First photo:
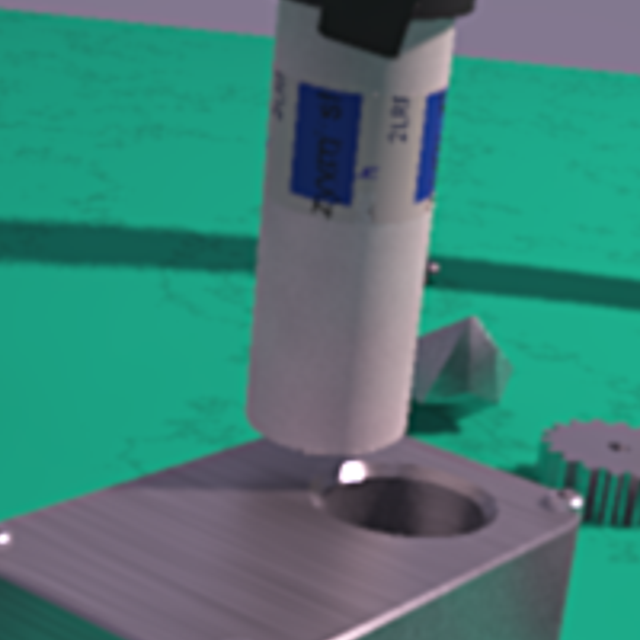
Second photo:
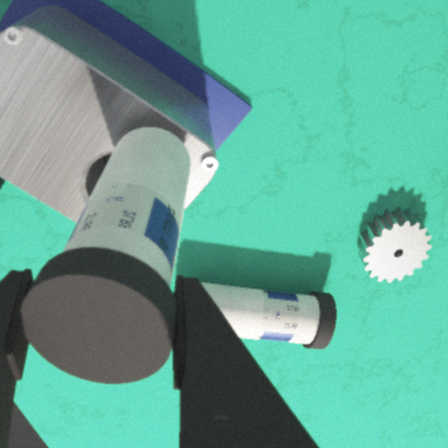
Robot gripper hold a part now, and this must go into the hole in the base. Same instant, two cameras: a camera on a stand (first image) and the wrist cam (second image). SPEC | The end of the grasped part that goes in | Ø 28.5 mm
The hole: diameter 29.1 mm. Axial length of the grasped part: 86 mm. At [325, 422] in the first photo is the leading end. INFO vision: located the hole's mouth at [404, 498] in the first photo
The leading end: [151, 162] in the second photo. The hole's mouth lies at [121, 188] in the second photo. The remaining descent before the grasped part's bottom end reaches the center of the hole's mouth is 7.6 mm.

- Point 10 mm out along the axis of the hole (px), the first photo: [411, 444]
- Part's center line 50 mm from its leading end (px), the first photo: [352, 152]
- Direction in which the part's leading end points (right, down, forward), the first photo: [-0.14, 0.91, 0.40]
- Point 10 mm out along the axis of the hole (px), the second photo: [118, 201]
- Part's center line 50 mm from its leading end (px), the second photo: [125, 241]
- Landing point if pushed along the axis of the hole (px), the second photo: [152, 153]
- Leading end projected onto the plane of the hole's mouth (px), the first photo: [320, 462]
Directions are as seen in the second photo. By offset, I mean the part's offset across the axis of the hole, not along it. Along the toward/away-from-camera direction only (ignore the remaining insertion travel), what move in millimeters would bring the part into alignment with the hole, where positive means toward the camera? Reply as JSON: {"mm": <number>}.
{"mm": -17}
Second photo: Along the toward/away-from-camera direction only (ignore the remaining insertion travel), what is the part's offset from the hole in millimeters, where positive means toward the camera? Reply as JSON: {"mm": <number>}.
{"mm": 17}
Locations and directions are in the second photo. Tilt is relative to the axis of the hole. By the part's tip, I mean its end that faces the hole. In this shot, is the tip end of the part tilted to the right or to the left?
It's tilted to the right.
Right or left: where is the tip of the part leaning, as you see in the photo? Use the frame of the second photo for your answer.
right
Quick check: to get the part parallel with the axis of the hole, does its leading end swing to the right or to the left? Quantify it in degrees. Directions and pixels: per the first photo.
Left, 0.5°
